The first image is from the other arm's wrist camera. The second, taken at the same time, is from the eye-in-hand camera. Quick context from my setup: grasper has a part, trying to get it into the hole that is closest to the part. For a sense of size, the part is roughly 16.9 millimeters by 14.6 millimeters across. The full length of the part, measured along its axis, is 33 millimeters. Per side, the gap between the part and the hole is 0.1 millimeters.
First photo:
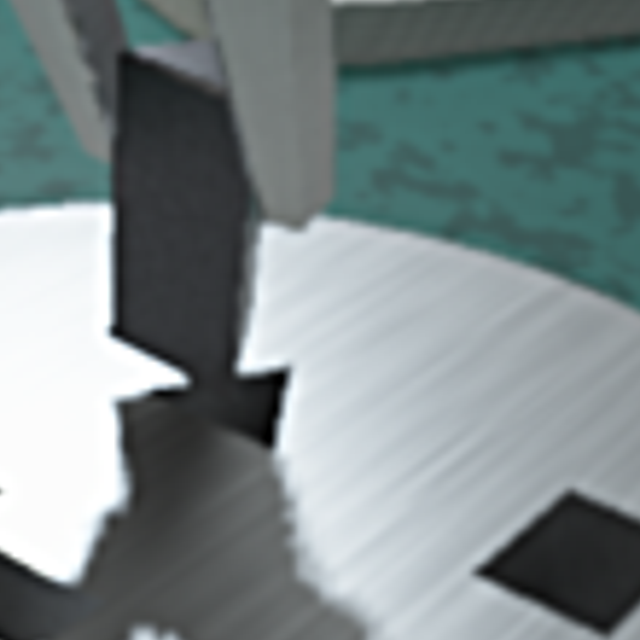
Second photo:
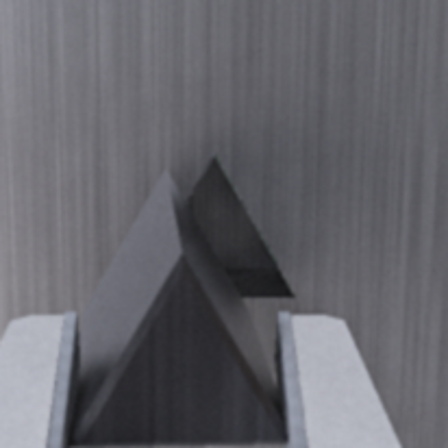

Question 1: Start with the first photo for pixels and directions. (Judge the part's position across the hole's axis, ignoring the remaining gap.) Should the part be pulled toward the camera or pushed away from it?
pulled

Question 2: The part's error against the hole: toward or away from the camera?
Away

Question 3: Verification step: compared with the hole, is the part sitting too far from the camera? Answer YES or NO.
YES

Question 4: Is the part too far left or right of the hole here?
left

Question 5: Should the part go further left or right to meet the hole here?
right

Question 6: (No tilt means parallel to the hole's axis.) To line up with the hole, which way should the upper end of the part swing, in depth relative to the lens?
Away from the lens

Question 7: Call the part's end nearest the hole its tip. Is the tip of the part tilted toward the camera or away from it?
away
